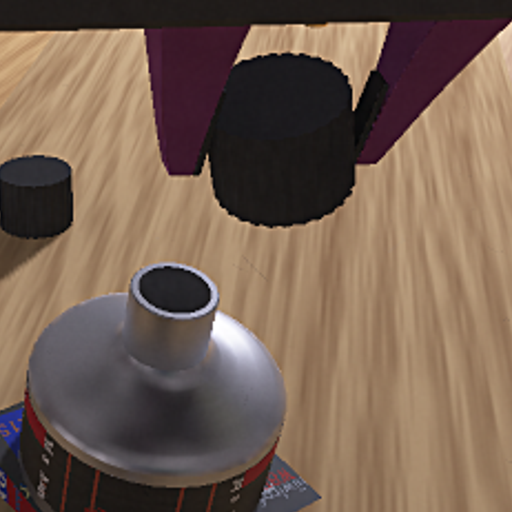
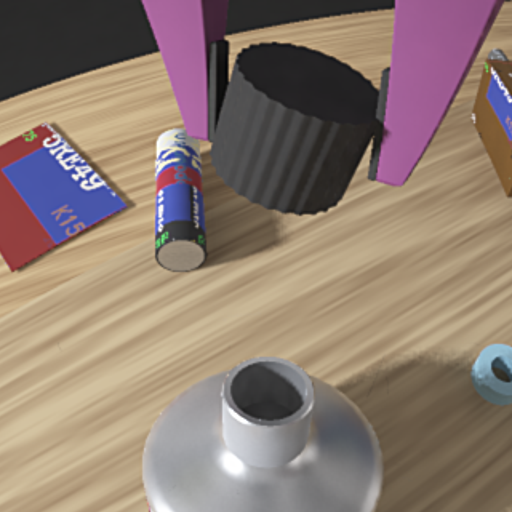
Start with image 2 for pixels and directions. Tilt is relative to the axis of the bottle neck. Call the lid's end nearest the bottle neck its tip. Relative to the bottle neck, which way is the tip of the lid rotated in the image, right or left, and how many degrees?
Left, 15 degrees
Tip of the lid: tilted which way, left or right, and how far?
15° to the left
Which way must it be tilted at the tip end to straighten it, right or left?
right
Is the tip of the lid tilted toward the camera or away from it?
away
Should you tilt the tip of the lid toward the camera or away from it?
toward
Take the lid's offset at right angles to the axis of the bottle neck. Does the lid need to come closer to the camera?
Yes.
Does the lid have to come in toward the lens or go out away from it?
in
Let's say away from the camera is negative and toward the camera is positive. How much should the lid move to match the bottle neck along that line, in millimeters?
+20 mm
